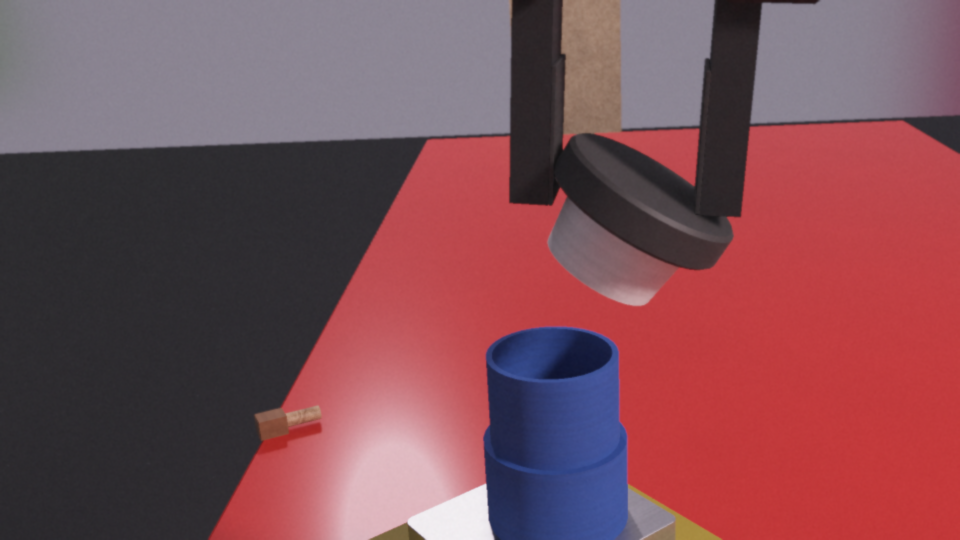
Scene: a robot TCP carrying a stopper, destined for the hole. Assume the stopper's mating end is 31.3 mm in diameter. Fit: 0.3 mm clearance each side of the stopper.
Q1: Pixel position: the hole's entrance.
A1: [551, 352]
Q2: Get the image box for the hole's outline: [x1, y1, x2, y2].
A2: [491, 328, 612, 379]
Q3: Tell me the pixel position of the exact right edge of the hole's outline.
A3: [612, 351]
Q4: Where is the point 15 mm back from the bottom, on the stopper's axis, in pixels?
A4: [631, 217]
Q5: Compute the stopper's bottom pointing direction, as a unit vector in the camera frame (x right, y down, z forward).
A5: [-0.47, 0.80, 0.38]
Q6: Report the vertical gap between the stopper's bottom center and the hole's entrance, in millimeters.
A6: 29
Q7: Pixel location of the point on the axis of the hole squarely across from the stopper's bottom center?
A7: [548, 250]
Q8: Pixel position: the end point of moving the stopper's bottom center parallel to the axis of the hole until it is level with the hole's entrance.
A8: [600, 376]
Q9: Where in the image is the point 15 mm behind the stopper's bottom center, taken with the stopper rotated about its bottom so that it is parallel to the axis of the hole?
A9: [597, 208]
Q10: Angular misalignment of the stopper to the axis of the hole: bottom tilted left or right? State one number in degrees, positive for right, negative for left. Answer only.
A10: -31
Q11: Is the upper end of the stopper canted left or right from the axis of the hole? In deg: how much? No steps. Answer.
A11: 31° right
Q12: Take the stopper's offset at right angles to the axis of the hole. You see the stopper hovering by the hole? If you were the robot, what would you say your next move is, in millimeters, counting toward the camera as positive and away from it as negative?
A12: -15 mm
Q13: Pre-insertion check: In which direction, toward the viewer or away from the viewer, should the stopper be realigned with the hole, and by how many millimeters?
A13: Away from the viewer, 15 mm
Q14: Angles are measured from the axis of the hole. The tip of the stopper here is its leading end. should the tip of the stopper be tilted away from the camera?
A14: no
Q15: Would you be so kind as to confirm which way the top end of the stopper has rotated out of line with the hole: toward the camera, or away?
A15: Toward
